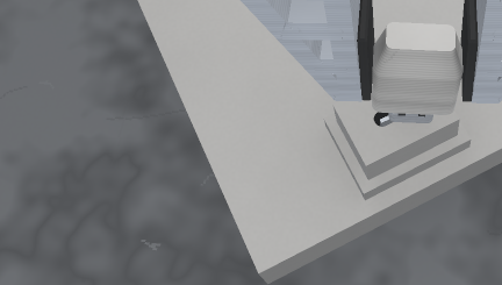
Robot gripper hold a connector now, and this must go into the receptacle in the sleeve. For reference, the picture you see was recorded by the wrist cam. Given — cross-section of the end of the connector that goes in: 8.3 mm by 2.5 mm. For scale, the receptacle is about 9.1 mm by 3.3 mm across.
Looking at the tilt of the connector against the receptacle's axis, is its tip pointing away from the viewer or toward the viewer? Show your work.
Tip at [410, 117]
20 mm back along its center line: [418, 57]
If it were straight, that would be at [410, 67]
The difference has a component of 10.5 px away from the viewer
At about 5.43 px/mm, that's 10.5 / 5.43 = 1.9 mm
Its top leans asin(1.9 / 20) = 5° that way, so its tip points toward the viewer
So: Toward
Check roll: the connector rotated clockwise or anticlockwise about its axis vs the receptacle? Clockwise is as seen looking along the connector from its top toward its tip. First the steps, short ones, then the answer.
Across its tip, its midline runs from [388, 116] to [432, 118]
Matched to the receptacle, that would run from [391, 126] to [429, 109]
So it's rolled about 29° clockwise
So: Clockwise
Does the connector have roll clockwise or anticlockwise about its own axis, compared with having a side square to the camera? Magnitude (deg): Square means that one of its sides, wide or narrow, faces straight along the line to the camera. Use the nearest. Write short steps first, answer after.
Across its tip, its midline runs from [388, 116] to [432, 118]
Square to the camera, that would run from [389, 114] to [432, 120]
So it's rolled about 5° anticlockwise
So: Anticlockwise, 5°
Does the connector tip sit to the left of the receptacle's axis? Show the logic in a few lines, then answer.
Tip at [410, 117], receptacle at [396, 112]
Gap along the axis ≈ 1.5 mm
Pushed straight in, it lands at [410, 120]
Its miss has a component of 14.6 px to the right
Scale that way ≈ 5.29 px/mm
Offset = 14.6 / 5.29 = 2.8 mm
So: No
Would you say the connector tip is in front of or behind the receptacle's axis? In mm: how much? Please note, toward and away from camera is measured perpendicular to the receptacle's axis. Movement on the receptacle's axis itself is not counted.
In front, 1.9 mm
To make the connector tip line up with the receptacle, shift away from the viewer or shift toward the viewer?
Away
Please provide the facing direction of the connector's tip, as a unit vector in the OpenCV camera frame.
[-0.05, 0.52, 0.85]
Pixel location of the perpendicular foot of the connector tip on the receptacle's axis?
[395, 108]
